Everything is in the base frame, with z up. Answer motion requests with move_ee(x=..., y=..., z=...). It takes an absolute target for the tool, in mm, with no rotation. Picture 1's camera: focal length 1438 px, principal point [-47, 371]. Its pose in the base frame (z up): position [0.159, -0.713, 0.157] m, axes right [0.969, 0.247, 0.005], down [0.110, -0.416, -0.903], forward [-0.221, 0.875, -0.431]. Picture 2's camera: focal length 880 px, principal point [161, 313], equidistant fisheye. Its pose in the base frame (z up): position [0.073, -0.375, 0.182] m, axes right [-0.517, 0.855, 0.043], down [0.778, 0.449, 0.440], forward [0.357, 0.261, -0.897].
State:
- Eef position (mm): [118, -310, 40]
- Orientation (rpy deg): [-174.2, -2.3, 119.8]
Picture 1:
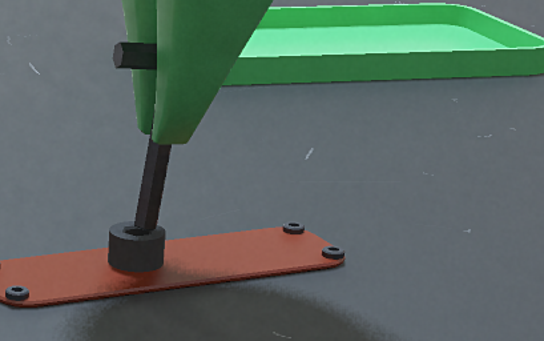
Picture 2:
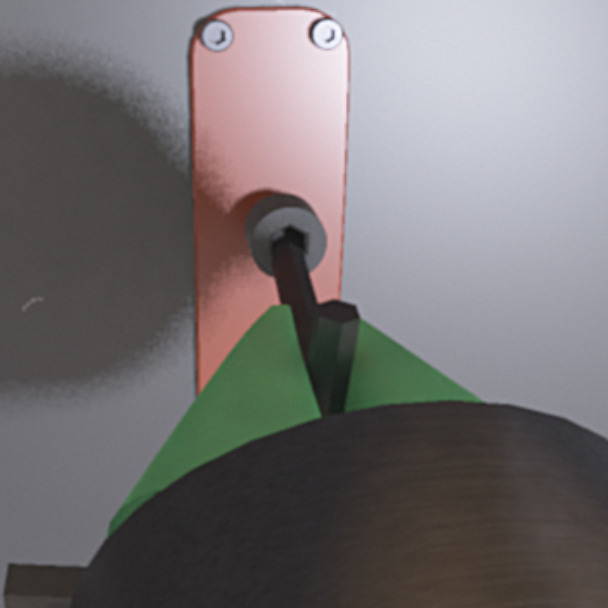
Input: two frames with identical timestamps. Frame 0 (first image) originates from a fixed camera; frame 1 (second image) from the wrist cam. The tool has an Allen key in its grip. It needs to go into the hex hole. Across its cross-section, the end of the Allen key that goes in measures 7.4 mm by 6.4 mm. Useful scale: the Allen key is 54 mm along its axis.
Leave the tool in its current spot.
move_ee(x=118, y=-310, z=40)
